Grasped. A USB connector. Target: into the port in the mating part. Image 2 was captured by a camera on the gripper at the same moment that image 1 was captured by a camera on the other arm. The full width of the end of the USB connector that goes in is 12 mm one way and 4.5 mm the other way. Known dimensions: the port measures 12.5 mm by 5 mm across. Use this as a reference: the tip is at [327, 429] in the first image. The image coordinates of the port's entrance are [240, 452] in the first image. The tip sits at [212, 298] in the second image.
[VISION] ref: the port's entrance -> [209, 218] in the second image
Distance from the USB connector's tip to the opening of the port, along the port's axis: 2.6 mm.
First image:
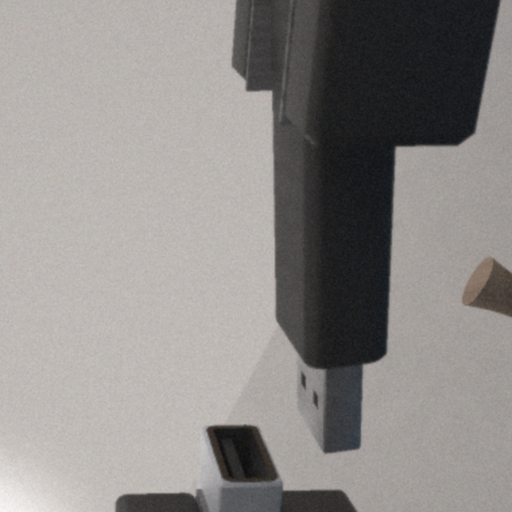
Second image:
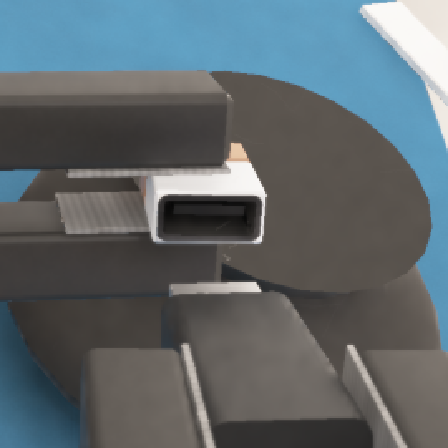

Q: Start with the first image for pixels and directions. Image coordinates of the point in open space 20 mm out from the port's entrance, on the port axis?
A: [255, 298]
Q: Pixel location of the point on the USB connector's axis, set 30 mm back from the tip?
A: [330, 186]
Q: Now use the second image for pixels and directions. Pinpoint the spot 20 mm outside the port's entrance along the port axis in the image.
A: [230, 276]
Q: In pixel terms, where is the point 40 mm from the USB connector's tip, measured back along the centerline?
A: [264, 410]
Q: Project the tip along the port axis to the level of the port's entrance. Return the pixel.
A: [209, 290]
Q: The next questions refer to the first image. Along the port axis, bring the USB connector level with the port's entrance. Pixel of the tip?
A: [325, 447]
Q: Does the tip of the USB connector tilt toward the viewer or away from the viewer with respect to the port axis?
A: Away
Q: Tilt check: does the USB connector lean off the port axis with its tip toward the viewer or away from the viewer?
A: Away
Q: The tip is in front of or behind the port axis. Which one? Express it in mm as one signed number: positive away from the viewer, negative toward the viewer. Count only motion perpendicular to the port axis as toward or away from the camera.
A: 3.6
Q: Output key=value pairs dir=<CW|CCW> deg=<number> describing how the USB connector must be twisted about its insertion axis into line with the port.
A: dir=CW deg=2
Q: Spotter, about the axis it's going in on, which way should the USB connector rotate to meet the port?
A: Clockwise
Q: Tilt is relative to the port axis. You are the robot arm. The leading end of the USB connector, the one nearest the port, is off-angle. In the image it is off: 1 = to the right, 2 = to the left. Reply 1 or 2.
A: 1
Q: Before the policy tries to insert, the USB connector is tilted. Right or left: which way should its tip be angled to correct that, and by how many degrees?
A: Left, 6 degrees
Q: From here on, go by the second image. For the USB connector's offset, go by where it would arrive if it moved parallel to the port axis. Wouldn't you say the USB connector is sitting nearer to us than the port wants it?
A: No
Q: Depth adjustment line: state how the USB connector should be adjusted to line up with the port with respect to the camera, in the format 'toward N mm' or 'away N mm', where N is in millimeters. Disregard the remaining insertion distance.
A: toward 10.2 mm
